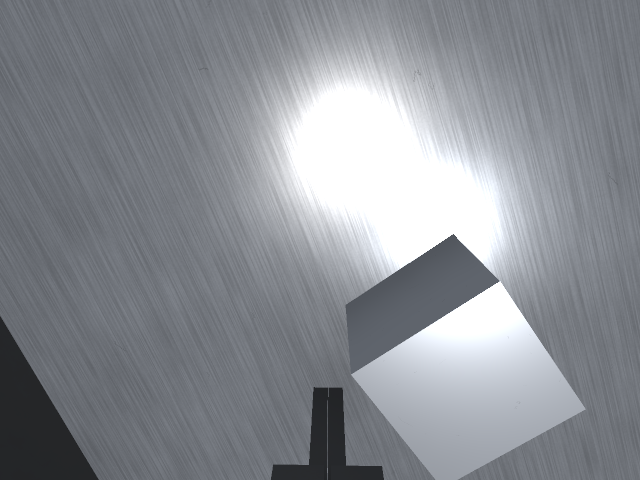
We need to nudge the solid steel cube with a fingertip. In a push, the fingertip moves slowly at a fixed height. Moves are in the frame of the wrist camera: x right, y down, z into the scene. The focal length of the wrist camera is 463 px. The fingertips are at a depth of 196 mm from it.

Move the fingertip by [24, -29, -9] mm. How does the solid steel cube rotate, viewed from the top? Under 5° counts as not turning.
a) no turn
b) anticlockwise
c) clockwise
c
